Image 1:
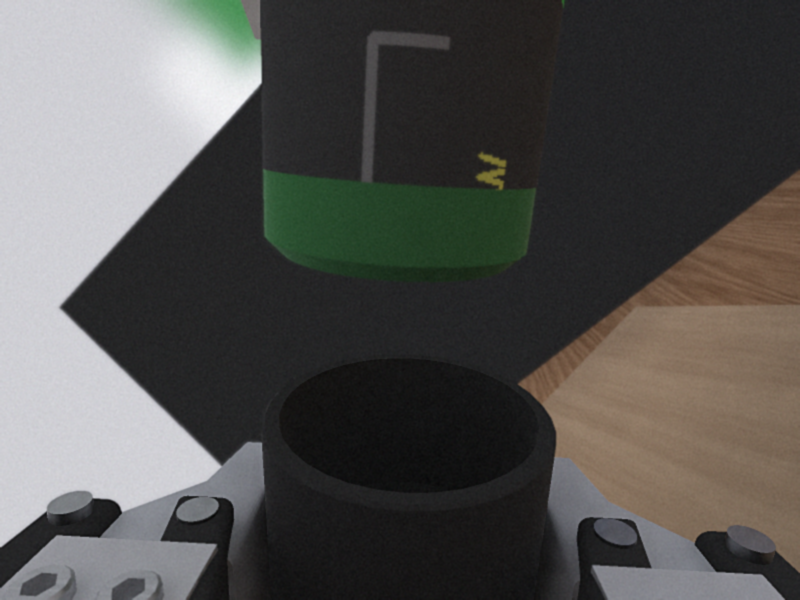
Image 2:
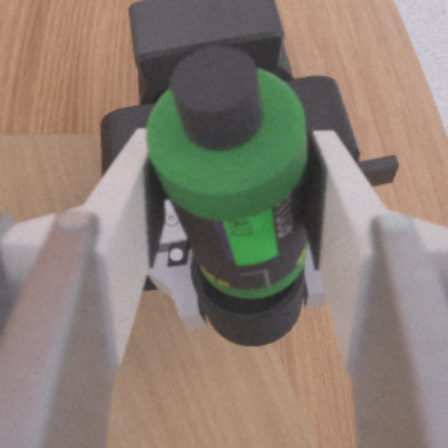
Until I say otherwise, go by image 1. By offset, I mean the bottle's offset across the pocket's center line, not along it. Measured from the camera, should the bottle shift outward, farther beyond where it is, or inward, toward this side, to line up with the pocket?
Inward
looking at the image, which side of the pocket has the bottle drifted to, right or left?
left
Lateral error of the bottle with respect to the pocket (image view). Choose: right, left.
Left
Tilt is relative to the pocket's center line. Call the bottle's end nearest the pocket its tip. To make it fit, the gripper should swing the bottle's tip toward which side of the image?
Right
